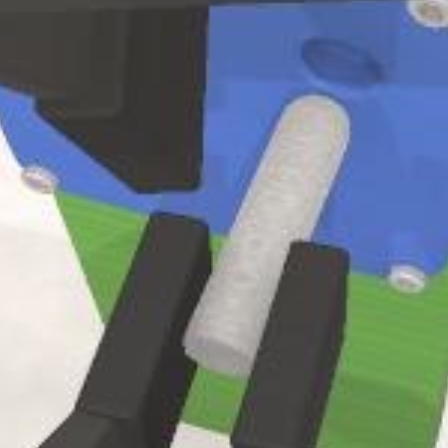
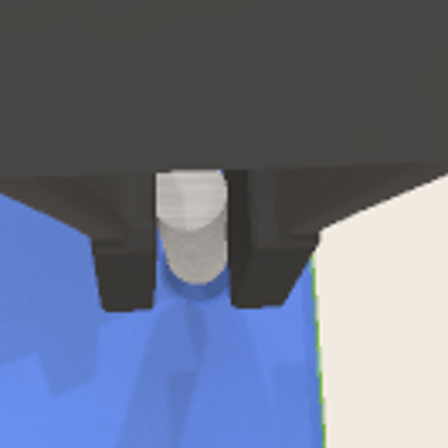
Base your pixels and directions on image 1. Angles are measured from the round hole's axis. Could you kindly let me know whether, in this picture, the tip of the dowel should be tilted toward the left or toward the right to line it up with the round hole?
The tip should be tilted toward the left.
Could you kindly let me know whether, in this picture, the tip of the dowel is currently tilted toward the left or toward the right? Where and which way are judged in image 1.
The tip is tilted toward the right.
